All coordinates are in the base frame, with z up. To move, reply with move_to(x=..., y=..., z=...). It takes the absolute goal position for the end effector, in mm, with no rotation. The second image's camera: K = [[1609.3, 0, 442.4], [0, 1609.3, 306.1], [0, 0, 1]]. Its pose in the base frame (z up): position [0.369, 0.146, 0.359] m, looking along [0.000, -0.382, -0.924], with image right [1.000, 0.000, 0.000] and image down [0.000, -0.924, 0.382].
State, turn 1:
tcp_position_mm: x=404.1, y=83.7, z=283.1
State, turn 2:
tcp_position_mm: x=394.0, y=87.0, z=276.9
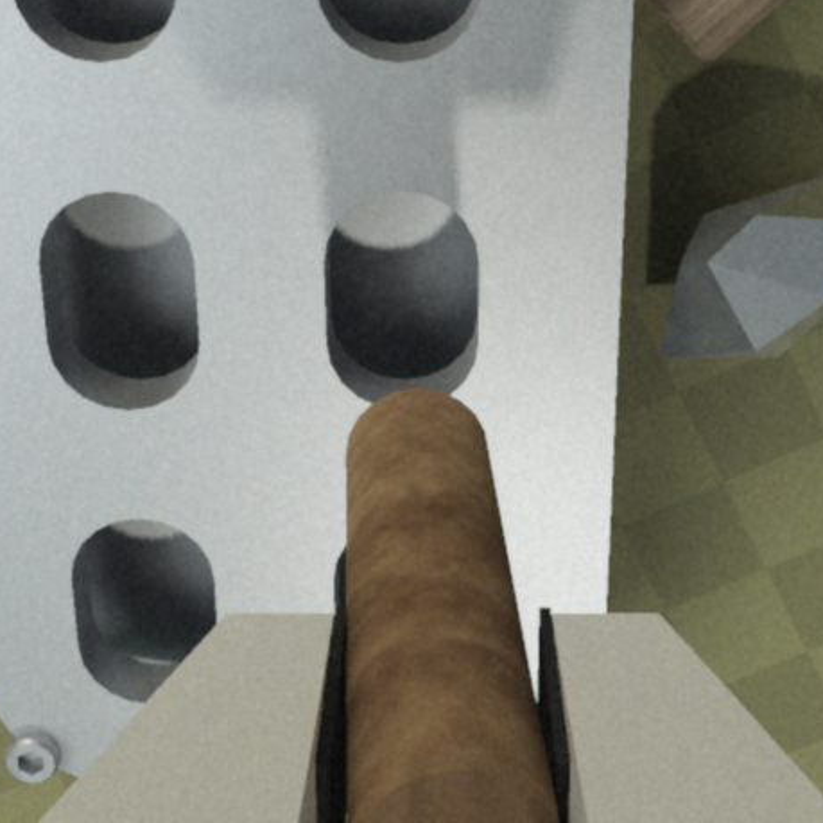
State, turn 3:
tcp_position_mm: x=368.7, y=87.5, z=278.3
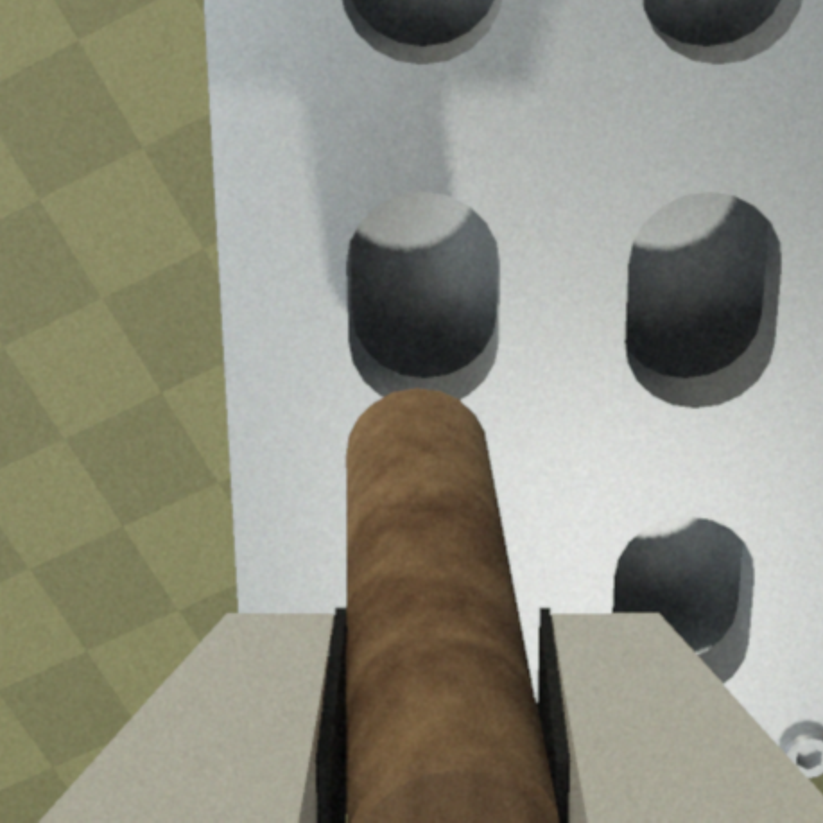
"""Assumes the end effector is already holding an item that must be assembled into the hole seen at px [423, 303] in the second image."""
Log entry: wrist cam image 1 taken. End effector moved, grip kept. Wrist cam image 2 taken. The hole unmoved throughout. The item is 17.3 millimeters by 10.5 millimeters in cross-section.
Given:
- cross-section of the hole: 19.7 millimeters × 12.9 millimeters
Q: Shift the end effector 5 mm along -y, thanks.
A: move_to(x=368.7, y=82.5, z=278.3)
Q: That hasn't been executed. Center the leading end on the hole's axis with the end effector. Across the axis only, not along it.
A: move_to(x=369.0, y=94.4, z=278.3)
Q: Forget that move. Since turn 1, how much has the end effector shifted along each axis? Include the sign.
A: x=-35.4, y=3.8, z=-4.8
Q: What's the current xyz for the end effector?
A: x=368.7, y=87.5, z=278.3
